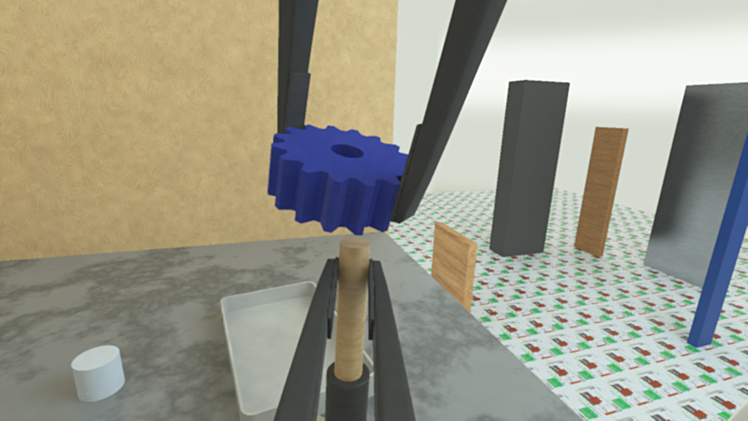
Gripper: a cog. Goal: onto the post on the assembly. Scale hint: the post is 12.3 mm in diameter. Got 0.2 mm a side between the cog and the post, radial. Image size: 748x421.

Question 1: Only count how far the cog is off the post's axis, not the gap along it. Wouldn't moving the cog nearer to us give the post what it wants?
Yes
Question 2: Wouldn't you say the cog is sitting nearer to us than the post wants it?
No
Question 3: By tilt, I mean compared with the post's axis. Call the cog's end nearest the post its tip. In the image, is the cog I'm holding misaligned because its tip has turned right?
No
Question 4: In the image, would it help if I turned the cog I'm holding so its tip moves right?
Yes
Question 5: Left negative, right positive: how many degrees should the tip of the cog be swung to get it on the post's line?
8°
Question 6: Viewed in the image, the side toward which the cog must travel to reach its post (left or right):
Right
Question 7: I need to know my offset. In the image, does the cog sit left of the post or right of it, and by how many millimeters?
Left of it, 7.2 mm
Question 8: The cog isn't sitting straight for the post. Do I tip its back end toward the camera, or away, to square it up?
Away
